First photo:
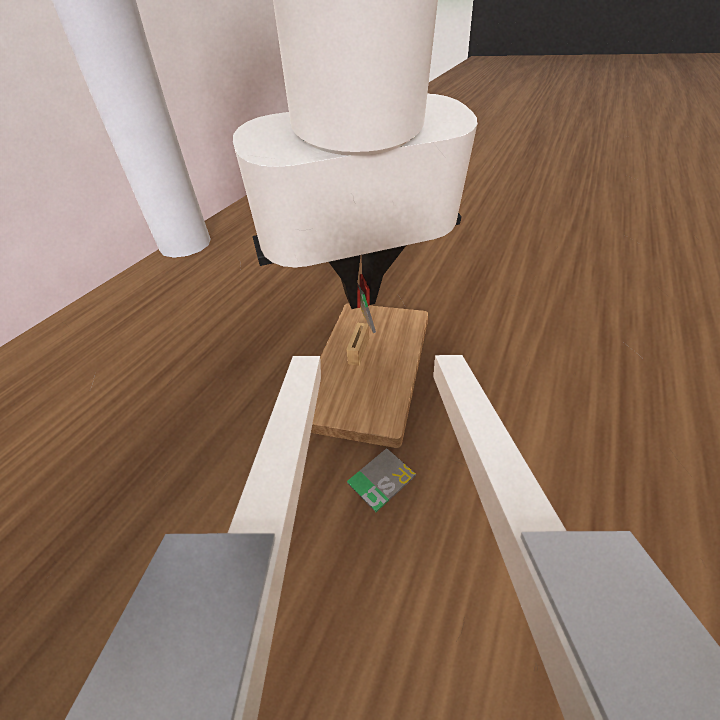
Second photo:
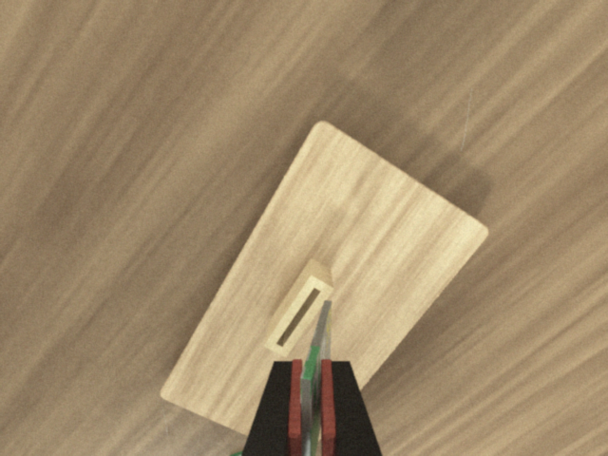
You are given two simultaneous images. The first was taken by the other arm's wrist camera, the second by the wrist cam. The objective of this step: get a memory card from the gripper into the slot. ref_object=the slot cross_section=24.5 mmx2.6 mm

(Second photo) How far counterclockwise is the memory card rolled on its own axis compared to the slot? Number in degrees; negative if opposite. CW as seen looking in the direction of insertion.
+31

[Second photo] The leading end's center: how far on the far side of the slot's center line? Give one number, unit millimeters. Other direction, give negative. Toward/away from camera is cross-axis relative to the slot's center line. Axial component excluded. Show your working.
The second photo: leading end at [327, 337], slot at [297, 318]
The first photo: leading end at [369, 323], slot at [357, 336]
Let g be the gap along the axis, d the offset away from the second photo's camera, and s the offset to the right in the second photo
s ≈ 9.1 mm
In the second photo it looks 4.9 mm out along the axis: 0.55 g + 0.83 d - 0.07 s = 4.9
In the first photo it looks 8.1 mm out along the axis: 0.76 g - 0.63 d + 0.15 s = 8.1
Solving: g = 9.3 mm, d = 0.5 mm
Final answer: +0.5

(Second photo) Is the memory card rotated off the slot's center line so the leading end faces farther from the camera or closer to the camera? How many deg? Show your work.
If it were straight, the memory card would be seen about 37° from end-on
It's seen about 33° from end-on
Its back end leans 37 - 33 = 4° closer to the camera, so its leading end points farther from the camera
Final answer: 4 deg farther
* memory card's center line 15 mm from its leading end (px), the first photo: [364, 306]
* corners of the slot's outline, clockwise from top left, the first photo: [360, 325], [363, 325], [355, 347], [351, 347]
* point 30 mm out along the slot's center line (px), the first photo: [354, 301]
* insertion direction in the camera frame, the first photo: [0.06, 0.72, 0.69]
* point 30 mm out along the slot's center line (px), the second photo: [292, 394]
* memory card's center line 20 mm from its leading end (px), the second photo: [316, 386]
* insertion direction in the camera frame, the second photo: [0.00, -0.29, 0.96]
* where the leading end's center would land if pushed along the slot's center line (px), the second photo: [325, 319]
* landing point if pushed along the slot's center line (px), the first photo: [370, 333]

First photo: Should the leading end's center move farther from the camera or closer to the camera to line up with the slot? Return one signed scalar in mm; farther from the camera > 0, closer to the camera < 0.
-1.9

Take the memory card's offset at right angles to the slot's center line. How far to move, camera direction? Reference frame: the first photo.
1.9 mm toward the camera.

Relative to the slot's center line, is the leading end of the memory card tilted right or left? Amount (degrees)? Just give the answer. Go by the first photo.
11 deg right
